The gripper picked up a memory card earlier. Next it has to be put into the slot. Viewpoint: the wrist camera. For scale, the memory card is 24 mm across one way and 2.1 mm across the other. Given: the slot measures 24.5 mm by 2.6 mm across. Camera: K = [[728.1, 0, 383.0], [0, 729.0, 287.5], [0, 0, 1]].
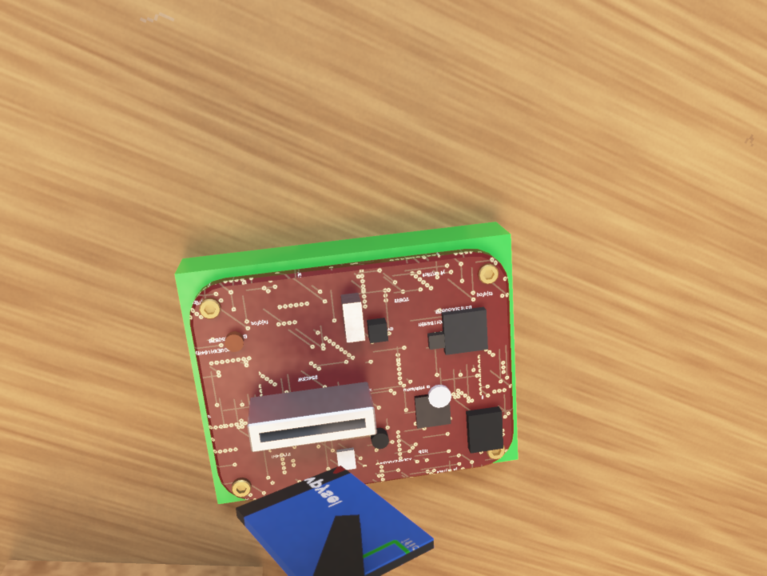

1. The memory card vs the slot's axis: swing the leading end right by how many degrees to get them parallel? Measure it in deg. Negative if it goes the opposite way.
27
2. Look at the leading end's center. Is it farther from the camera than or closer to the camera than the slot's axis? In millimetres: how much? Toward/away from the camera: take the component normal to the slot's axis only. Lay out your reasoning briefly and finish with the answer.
Leading end at (290, 489), slot at (313, 430)
Gap along the axis ≈ 20.1 mm
Pushed straight in, it lands at (289, 439)
Its miss has a component of 7.7 px farther from the camera
Scale that way ≈ 3.87 px/mm
Offset = 7.7 / 3.87 = 2.0 mm
So: 2.0 mm farther
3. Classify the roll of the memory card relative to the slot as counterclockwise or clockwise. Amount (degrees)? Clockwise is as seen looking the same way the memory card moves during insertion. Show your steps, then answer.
Across its leading end, its midline runs from (235, 511) to (340, 469)
Matched to the slot, that would run from (236, 513) to (340, 467)
So it's rolled about 2° clockwise
So: 2 degrees clockwise
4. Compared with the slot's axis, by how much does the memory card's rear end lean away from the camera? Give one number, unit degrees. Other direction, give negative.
-3
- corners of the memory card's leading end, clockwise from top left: (235, 507), (340, 464), (341, 473), (236, 516)
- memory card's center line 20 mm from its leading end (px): (341, 537)
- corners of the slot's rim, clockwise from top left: (258, 432), (365, 417), (366, 427), (260, 442)
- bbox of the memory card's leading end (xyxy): [235, 464, 341, 516]
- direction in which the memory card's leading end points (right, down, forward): [-0.57, -0.22, 0.79]
